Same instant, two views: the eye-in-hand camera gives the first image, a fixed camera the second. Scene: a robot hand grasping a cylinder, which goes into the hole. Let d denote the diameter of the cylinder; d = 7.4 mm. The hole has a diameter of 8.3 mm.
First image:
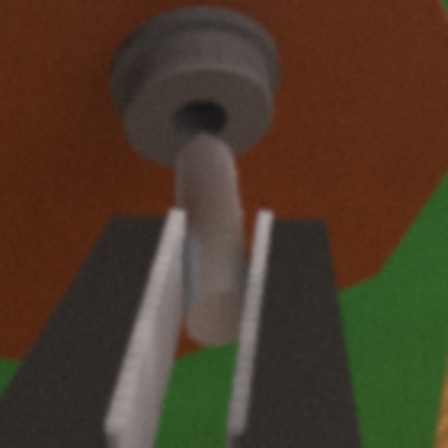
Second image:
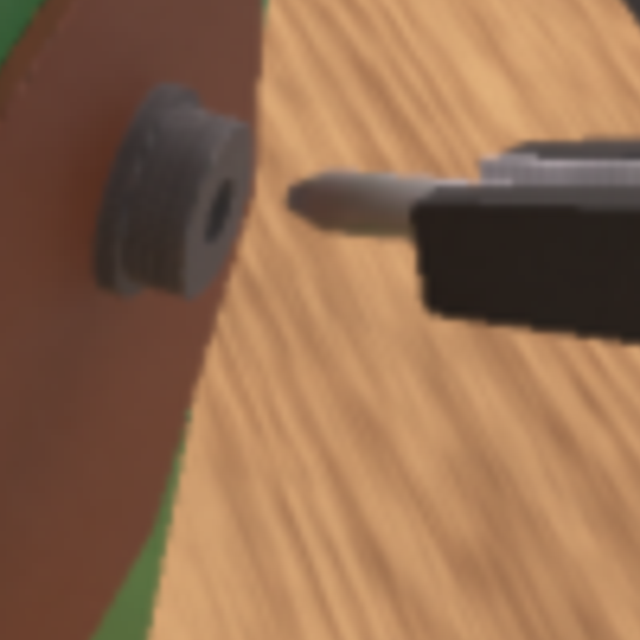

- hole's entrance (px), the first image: (199, 120)
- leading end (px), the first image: (202, 141)
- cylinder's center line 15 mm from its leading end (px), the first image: (210, 219)
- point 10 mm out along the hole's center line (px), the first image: (204, 176)
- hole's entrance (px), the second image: (219, 212)
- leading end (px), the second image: (290, 197)
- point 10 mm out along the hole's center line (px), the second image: (302, 237)
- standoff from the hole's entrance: 8 mm
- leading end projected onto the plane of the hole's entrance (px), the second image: (225, 178)
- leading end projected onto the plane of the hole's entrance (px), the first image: (198, 99)

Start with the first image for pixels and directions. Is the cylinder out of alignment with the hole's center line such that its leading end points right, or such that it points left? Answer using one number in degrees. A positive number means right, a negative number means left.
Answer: -1

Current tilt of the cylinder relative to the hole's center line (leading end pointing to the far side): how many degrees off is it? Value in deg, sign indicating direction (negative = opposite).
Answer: 12

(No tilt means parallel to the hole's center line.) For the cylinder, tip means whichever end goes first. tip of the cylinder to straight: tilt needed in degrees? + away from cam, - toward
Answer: -12°

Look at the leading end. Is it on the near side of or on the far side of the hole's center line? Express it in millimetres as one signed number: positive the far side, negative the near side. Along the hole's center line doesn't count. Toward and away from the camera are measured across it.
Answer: -4

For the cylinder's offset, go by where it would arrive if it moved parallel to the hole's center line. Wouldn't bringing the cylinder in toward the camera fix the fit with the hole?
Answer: No
